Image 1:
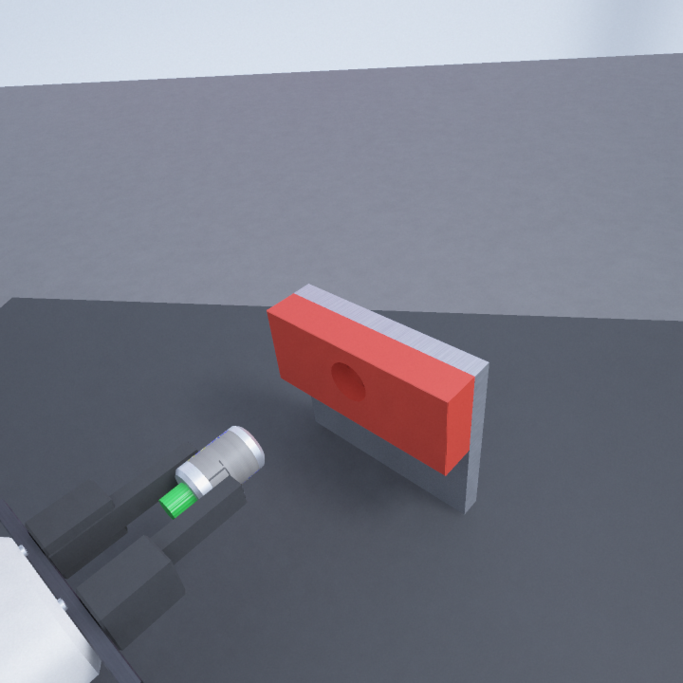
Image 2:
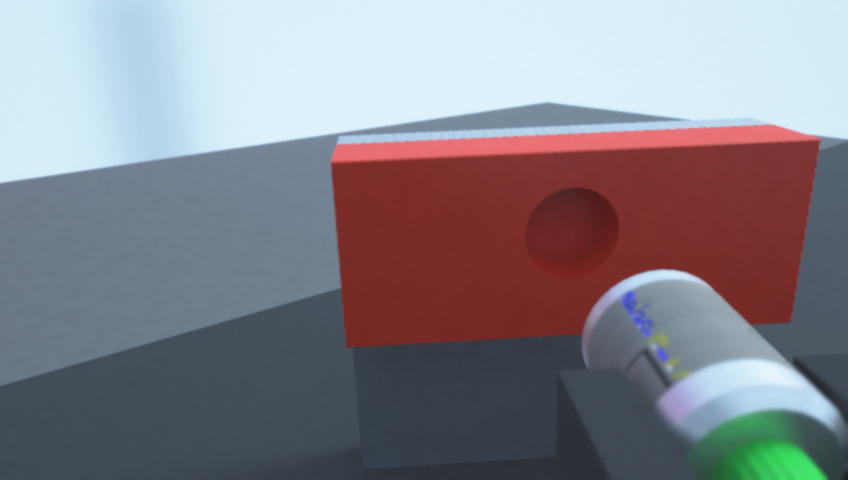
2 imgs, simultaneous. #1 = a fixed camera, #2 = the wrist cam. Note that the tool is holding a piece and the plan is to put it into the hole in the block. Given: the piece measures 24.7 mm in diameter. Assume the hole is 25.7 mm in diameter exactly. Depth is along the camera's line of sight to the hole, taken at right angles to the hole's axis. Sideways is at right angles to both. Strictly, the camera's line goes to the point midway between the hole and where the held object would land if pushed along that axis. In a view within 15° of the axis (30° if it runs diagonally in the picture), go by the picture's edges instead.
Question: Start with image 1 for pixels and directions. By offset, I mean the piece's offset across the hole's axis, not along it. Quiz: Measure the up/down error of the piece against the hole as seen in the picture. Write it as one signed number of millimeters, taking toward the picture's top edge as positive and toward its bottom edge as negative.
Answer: +6.5 mm

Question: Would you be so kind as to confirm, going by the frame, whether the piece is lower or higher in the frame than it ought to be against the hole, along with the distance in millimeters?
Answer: Higher, 6.5 mm

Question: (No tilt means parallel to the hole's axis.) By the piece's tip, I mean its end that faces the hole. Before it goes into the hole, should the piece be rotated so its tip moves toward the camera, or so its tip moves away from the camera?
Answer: It should be rotated so its tip moves away from the camera.
